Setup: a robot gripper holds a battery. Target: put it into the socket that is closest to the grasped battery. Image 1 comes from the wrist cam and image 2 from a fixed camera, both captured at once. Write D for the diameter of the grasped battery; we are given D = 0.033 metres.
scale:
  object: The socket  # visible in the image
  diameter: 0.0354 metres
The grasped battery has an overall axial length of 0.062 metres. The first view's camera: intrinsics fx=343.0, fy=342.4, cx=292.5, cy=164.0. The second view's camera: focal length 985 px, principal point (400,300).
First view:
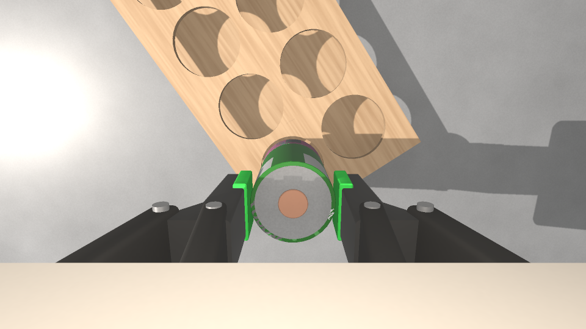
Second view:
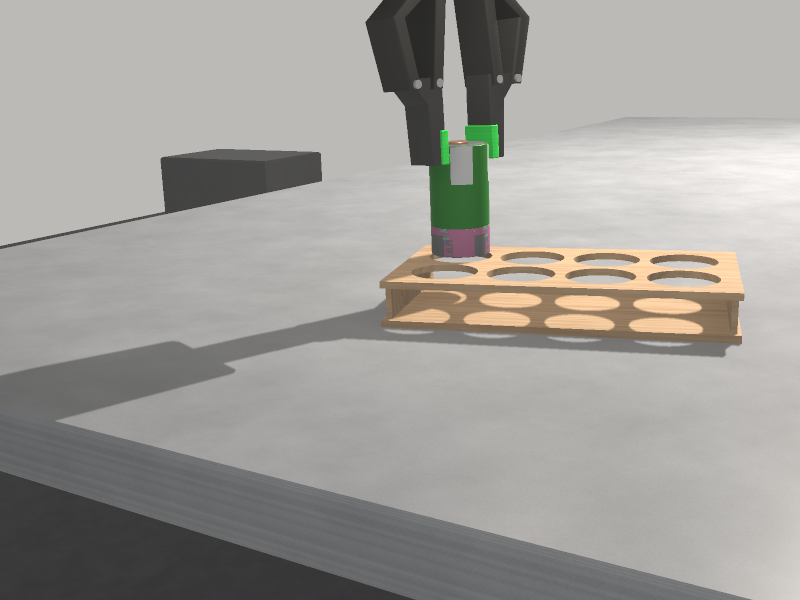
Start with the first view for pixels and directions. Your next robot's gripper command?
It's lined up and straight, so push it straight in.
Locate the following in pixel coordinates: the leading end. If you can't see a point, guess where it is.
(292,168)
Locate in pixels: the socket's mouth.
(292,167)
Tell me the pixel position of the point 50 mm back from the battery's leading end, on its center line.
(292,194)
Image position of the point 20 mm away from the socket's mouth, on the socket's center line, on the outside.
(292,175)
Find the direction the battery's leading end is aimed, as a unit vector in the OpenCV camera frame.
[-0.01, -0.21, 0.98]
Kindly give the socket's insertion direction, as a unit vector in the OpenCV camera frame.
[0.00, -0.21, 0.98]
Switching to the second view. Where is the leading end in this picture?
(460,252)
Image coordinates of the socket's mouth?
(460,255)
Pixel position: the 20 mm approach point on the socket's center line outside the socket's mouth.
(460,220)
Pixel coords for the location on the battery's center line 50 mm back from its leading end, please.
(458,163)
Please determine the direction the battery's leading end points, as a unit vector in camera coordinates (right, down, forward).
[0.04, 0.97, 0.25]
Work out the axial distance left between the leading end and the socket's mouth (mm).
2.1 mm
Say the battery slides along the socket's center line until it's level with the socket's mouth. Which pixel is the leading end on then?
(460,255)
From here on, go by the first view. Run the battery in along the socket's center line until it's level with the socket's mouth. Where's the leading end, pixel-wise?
(292,167)
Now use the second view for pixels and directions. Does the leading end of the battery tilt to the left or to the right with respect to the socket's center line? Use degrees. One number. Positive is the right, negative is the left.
0
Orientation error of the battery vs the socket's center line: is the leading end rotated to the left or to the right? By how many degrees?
0°
